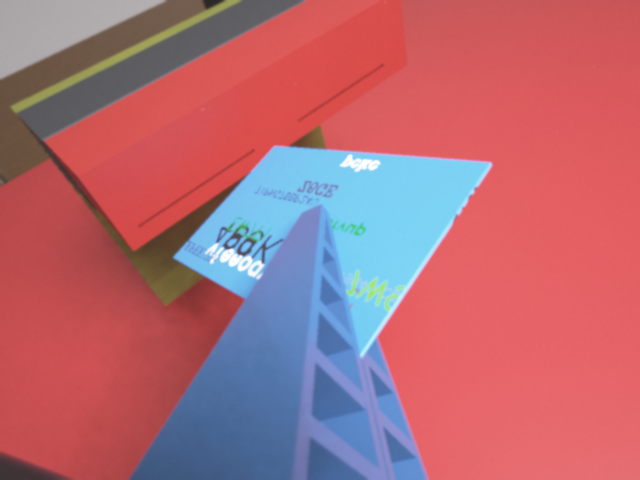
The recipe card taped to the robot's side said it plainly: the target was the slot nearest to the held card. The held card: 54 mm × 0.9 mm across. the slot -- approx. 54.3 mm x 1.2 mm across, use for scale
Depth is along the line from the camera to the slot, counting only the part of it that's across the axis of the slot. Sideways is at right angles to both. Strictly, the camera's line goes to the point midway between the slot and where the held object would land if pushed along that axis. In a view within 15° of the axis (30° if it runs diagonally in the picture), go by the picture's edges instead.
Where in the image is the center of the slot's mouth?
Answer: (199, 186)
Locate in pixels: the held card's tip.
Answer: (227, 199)
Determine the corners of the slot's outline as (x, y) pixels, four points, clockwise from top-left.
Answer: (139, 223), (251, 150), (252, 152), (141, 226)
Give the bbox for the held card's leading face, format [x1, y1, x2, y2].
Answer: [175, 148, 273, 255]
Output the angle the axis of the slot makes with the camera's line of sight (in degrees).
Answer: 34
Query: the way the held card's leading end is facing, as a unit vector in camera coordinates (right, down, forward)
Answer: [-0.64, -0.20, 0.74]
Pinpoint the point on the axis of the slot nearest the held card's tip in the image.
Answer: (229, 207)
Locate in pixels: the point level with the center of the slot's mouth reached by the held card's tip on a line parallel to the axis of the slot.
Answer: (196, 178)
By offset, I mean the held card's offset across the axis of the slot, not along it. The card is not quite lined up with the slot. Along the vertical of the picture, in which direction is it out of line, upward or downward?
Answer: Upward
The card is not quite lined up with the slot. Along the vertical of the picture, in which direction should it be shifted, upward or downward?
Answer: Downward
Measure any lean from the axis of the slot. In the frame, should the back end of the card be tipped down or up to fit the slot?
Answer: down
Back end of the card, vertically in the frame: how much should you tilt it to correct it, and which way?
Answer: 10°, down
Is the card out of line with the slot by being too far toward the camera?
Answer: Yes
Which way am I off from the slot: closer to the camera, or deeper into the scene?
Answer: Closer to the camera.
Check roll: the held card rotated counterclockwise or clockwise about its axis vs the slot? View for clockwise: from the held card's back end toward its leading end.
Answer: Counterclockwise
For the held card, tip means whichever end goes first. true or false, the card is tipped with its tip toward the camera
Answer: false
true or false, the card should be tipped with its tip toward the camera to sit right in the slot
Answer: true
